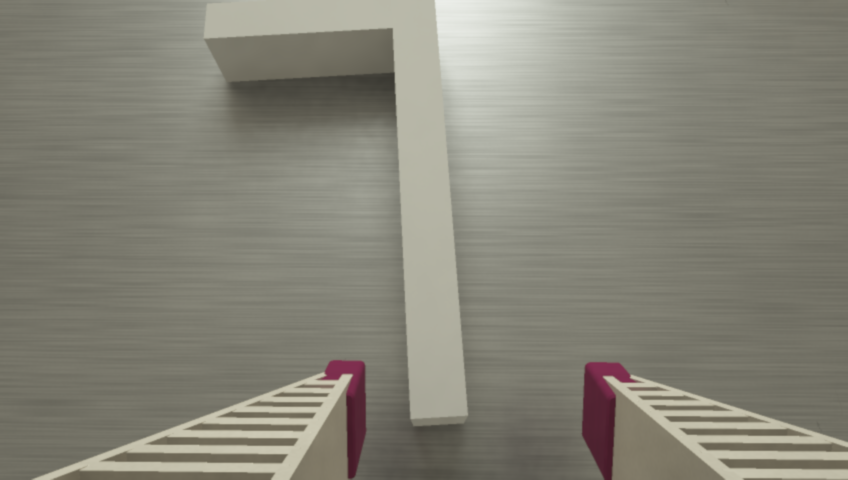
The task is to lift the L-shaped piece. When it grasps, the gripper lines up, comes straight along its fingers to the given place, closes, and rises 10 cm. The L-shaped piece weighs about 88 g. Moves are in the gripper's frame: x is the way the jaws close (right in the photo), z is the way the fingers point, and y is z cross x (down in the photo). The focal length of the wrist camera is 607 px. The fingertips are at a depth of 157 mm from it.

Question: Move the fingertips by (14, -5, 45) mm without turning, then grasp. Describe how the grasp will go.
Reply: A finger hits the L-shaped piece on the way in.
